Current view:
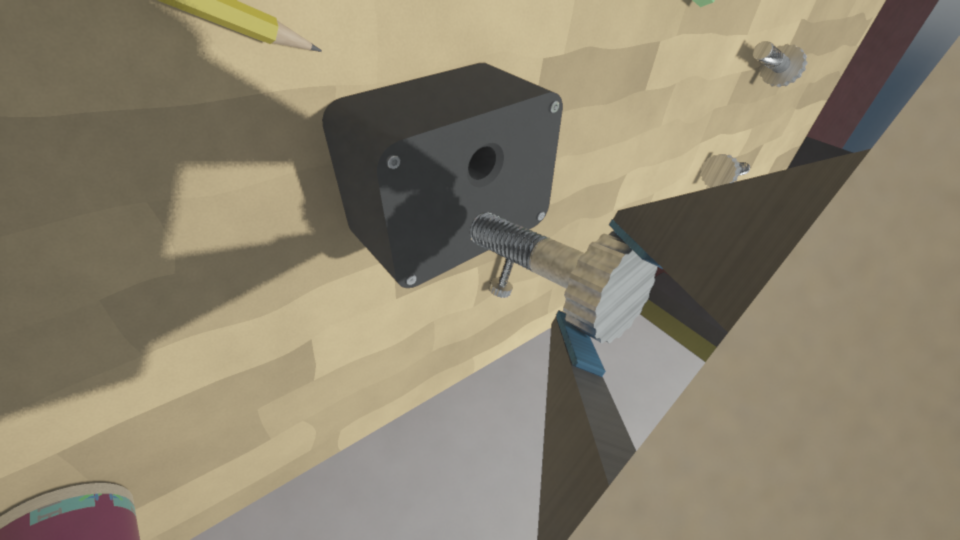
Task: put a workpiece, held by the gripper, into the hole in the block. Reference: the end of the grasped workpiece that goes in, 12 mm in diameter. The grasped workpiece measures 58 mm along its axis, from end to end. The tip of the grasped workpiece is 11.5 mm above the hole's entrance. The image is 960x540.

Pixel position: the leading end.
[481, 227]
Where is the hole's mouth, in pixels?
[485, 165]
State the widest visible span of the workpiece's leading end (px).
33 px
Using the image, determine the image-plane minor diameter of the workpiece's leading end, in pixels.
22 px
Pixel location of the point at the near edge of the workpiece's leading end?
[471, 221]
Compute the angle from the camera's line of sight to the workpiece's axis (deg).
46.8°
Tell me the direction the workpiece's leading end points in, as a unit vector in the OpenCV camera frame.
[-0.66, -0.37, 0.65]
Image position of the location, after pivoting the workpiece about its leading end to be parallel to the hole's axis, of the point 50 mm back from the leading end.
[589, 314]
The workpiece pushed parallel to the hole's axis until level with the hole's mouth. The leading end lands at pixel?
[462, 212]
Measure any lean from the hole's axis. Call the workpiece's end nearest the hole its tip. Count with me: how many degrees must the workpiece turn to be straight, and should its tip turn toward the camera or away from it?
4.6 degrees, toward the camera.
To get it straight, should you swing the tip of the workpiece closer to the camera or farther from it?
closer
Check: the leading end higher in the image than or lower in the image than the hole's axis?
lower
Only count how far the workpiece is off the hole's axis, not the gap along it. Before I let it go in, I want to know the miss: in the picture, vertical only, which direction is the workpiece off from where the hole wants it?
Down
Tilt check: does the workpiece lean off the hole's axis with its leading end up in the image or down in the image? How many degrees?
down, 10.4°
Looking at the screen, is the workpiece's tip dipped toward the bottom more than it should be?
Yes
